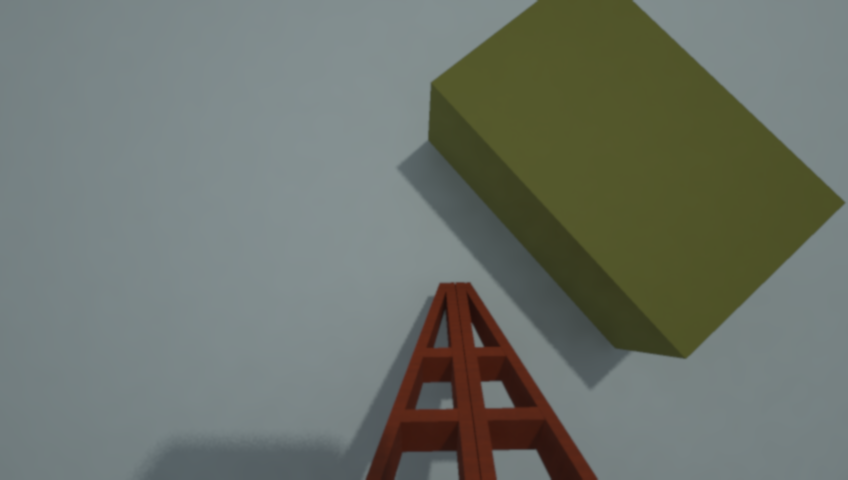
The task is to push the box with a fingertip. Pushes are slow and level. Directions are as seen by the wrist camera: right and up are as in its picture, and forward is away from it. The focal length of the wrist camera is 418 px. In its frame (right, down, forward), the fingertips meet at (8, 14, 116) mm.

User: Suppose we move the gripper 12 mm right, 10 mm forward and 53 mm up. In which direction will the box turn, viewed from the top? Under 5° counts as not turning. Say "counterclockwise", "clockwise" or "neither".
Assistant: clockwise
